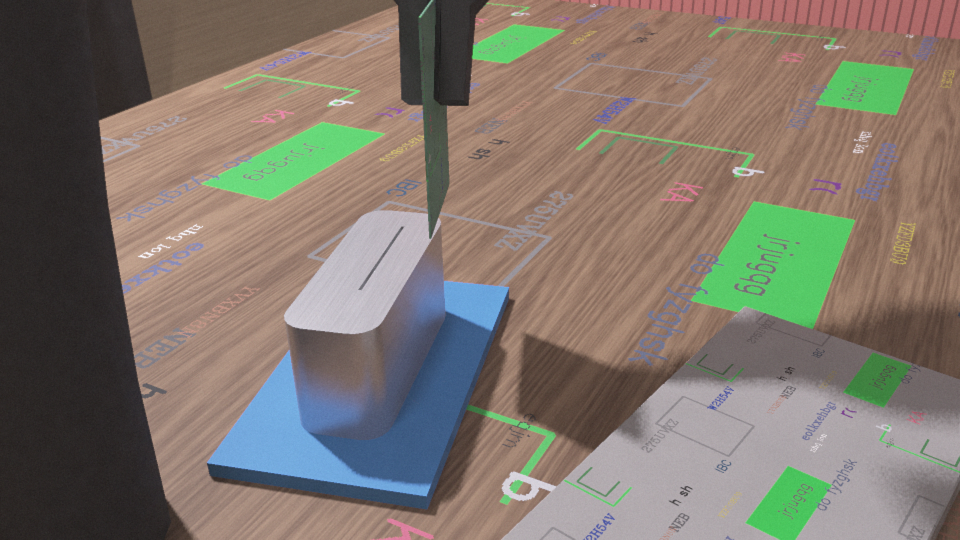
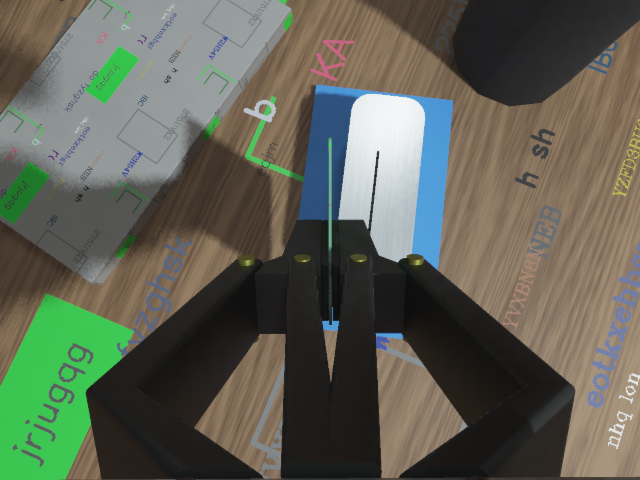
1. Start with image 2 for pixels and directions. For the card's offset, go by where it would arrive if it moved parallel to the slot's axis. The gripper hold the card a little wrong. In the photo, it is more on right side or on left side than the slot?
Left side
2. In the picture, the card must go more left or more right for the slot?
More right
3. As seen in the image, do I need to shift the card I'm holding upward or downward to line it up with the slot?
upward
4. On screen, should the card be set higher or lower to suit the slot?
higher
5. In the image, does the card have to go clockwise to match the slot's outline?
Yes.
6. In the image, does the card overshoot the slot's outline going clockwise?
No.
